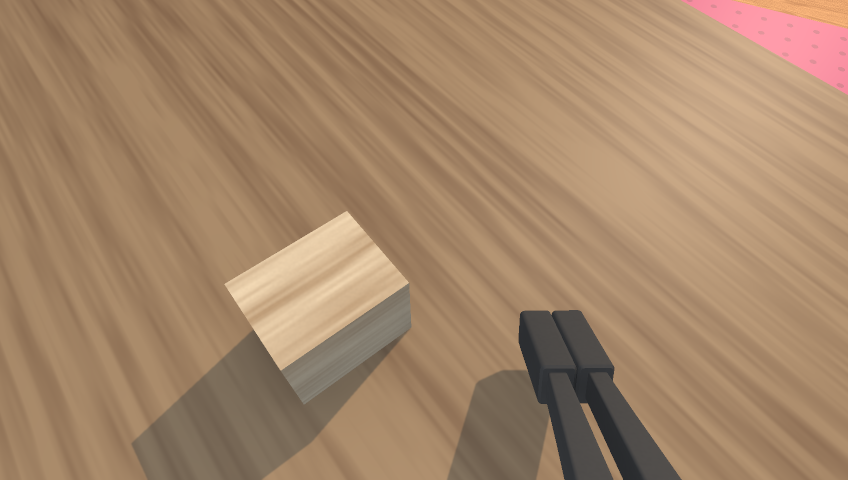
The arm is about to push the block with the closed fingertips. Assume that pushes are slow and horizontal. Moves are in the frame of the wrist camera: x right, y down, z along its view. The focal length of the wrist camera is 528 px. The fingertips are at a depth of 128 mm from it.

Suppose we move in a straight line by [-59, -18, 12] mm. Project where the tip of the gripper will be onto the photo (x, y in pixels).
[316, 250]

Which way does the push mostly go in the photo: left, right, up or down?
left

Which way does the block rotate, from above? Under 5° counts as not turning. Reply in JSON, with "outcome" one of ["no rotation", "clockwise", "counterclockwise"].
{"outcome": "counterclockwise"}
